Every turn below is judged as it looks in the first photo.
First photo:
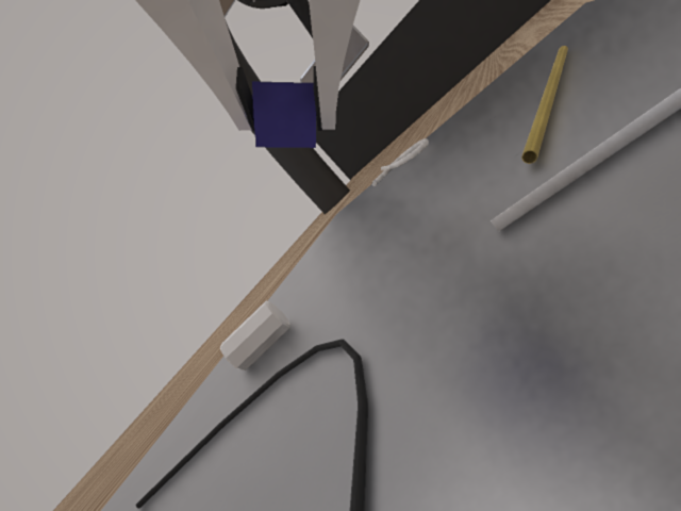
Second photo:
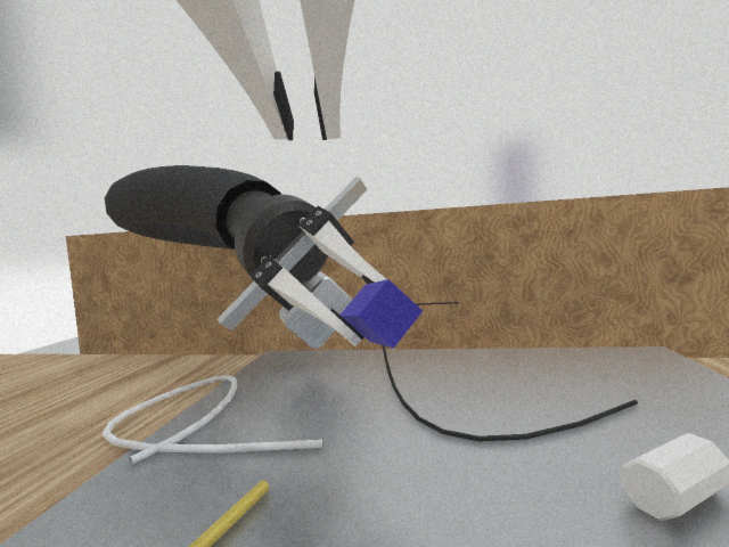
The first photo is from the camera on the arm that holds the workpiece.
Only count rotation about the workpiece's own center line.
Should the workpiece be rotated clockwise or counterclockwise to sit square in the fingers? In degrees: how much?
2° counterclockwise
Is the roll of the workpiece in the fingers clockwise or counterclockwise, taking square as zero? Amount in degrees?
2° clockwise
